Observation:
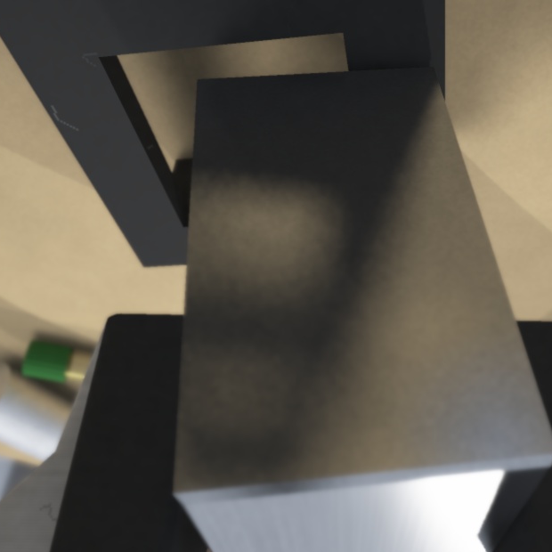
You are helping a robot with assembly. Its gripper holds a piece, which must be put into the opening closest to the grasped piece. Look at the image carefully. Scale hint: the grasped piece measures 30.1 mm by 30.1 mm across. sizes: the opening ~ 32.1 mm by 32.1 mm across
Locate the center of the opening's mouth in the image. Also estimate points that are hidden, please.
(250, 145)

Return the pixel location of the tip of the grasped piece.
(320, 162)

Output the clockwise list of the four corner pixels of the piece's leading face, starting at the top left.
(203, 80), (426, 68), (408, 224), (236, 237)

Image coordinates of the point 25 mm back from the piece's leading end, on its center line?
(336, 295)

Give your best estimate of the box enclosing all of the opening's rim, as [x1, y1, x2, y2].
[98, 32, 369, 227]

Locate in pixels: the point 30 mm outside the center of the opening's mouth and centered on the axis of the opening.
(220, 310)

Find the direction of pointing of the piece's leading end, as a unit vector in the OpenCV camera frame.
[-0.11, -0.81, 0.58]

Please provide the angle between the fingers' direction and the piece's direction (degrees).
9

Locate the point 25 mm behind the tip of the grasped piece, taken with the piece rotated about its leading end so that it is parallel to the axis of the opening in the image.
(309, 298)

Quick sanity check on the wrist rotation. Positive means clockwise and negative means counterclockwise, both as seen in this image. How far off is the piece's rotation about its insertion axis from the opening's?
8°

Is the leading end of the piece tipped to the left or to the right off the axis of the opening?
Left

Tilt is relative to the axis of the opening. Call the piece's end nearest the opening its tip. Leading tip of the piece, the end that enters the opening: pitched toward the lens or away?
Away

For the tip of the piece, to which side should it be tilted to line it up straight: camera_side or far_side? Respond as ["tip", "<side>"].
["tip", "camera_side"]

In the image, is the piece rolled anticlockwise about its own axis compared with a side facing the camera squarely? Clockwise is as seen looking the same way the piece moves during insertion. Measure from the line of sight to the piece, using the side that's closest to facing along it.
No

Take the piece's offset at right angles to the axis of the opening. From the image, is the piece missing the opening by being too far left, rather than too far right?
No

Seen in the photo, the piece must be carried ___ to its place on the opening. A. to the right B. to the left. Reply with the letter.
B
